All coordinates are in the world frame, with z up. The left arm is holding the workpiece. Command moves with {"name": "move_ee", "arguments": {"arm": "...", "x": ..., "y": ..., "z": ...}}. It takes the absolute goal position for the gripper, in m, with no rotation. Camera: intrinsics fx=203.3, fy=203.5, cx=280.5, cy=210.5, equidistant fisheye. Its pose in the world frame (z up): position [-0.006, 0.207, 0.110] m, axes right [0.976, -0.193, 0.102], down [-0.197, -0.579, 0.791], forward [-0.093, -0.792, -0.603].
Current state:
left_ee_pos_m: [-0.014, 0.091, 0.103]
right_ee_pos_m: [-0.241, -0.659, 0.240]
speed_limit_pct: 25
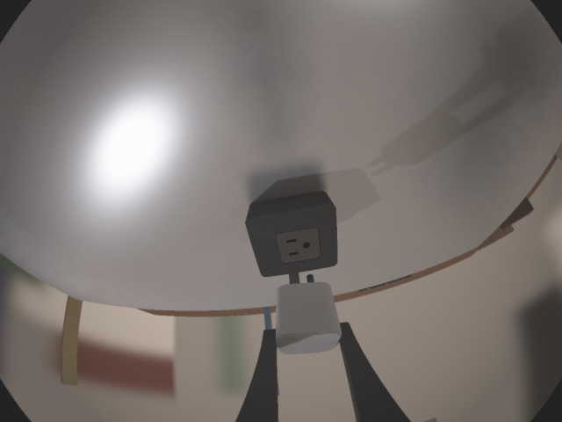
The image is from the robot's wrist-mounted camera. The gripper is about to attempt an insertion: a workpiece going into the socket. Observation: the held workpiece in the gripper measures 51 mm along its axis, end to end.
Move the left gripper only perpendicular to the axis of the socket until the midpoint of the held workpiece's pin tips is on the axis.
{"name": "move_ee", "arguments": {"arm": "left", "x": -0.012, "y": 0.094, "z": 0.101}}
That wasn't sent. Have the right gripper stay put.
{"name": "move_ee", "arguments": {"arm": "right", "x": -0.241, "y": -0.659, "z": 0.240}}
